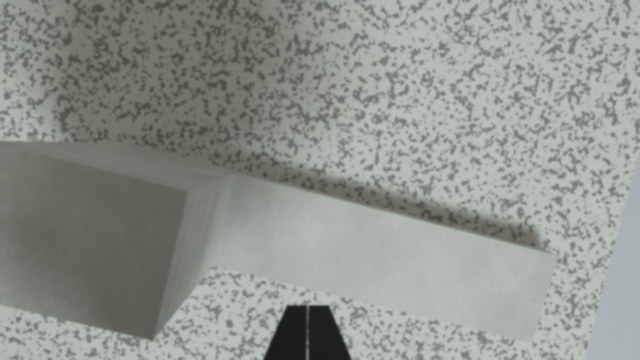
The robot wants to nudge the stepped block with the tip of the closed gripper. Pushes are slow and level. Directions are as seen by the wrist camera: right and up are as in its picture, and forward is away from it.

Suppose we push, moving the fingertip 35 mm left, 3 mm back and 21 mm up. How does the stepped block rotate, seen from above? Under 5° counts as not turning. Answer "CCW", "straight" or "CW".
straight

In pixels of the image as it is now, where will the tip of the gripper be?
(169, 237)

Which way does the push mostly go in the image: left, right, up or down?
left

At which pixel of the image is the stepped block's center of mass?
(223, 230)

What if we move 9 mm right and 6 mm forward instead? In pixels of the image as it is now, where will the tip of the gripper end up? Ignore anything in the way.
(340, 307)
